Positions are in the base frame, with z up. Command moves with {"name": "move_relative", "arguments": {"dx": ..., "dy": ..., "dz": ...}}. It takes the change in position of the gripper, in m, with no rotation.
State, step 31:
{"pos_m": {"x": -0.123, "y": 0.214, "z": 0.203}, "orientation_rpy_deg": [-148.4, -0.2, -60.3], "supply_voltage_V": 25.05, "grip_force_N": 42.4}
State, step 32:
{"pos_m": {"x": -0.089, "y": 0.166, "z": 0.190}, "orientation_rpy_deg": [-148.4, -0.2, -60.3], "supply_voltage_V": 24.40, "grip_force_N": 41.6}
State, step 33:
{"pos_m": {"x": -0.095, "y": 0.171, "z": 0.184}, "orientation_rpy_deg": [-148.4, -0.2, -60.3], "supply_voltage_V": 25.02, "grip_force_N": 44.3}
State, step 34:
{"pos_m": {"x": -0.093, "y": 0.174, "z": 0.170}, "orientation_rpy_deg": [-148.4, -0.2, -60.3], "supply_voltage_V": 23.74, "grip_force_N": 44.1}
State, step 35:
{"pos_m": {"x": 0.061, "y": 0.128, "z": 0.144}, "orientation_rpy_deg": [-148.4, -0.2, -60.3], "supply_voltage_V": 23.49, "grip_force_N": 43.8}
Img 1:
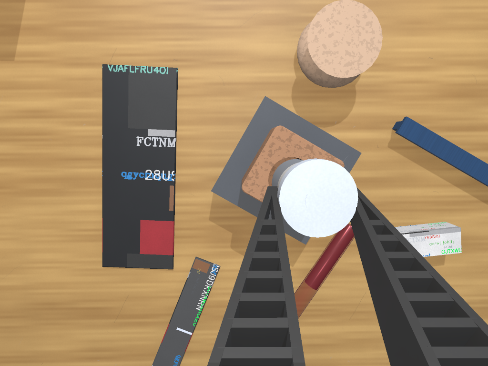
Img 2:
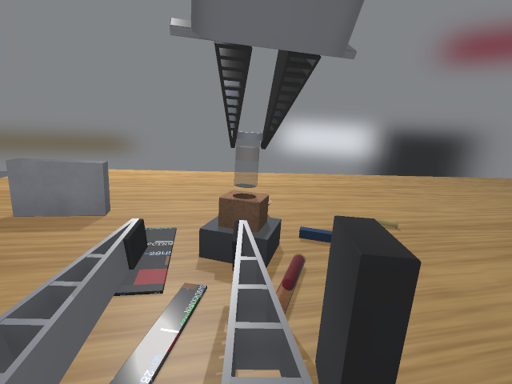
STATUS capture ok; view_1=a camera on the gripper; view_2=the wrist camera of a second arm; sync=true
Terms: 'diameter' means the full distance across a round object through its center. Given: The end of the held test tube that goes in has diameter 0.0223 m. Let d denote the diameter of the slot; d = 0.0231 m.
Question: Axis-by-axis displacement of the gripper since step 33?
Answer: {"x": 0.156, "y": -0.043, "z": -0.040}
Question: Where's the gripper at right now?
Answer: {"x": 0.061, "y": 0.128, "z": 0.144}
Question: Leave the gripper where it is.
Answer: {"name": "move_relative", "arguments": {"dx": 0.000, "dy": 0.000, "dz": 0.000}}
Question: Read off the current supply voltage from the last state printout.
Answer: 23.49 V
